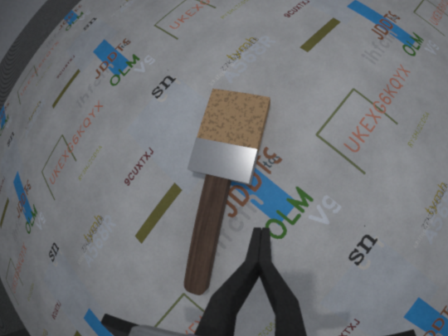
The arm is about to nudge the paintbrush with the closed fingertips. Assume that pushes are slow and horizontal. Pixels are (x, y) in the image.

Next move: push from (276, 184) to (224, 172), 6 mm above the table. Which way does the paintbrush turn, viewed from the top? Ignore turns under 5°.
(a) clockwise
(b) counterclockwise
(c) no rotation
c
